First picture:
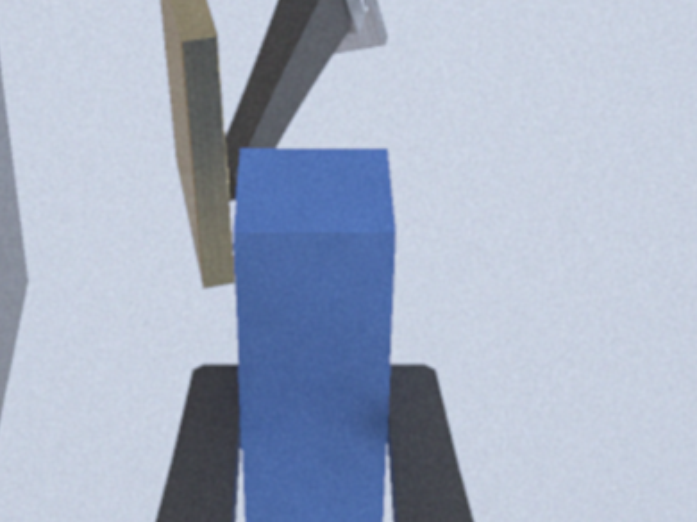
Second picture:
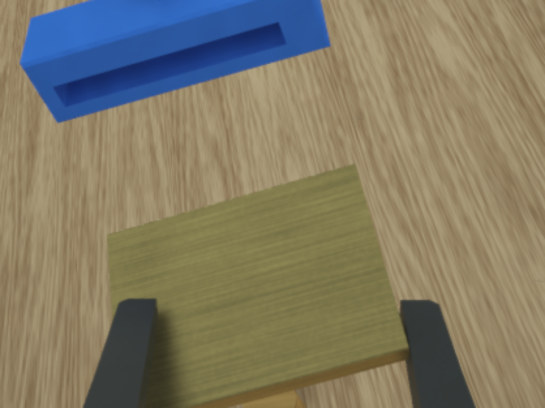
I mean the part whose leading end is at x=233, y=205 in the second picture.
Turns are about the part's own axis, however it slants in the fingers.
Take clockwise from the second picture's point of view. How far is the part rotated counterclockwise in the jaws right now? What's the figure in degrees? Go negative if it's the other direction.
+13
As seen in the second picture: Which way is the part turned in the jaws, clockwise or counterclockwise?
Counterclockwise
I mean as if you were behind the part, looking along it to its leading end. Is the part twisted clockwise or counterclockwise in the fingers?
Counterclockwise
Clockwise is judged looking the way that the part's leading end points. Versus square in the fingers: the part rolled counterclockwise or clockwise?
Counterclockwise
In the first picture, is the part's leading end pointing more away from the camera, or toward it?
Toward
